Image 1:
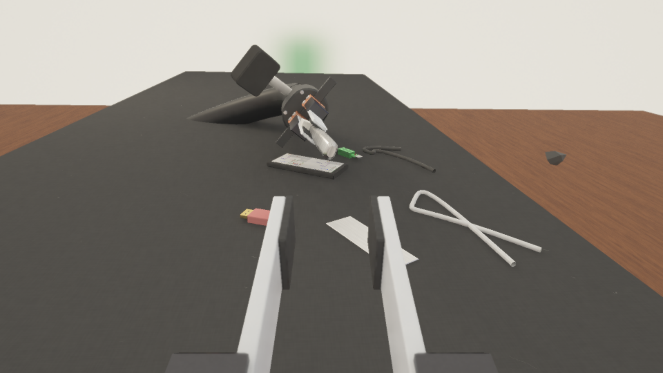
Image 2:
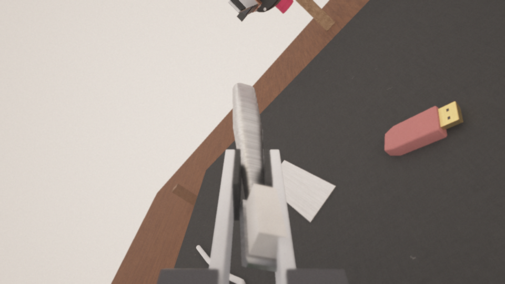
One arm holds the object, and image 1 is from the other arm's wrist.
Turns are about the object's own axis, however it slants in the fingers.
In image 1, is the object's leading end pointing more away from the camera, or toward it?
Toward
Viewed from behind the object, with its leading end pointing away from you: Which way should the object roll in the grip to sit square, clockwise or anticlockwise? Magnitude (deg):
17.5° anticlockwise
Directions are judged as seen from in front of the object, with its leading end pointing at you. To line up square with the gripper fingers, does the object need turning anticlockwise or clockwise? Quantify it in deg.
17.5° clockwise
